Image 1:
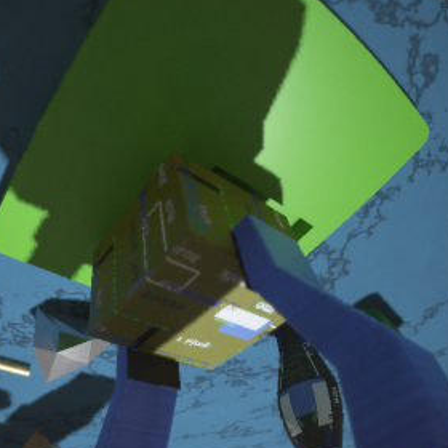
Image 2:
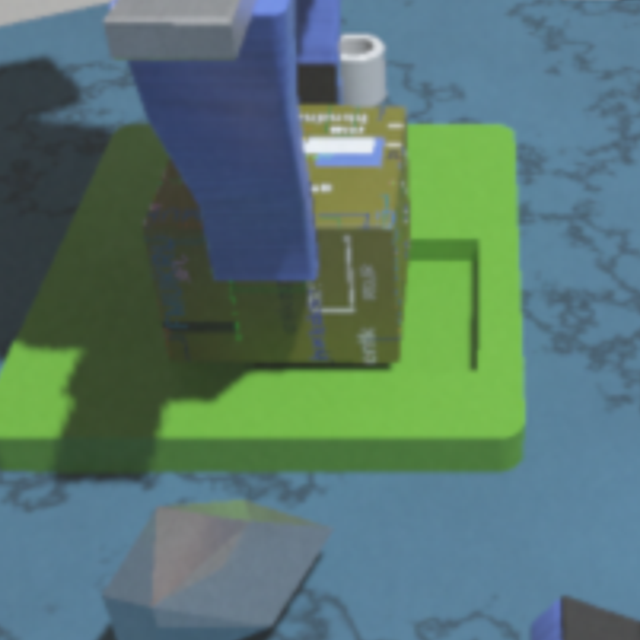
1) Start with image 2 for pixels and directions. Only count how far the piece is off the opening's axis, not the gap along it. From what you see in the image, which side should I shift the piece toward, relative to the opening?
The right
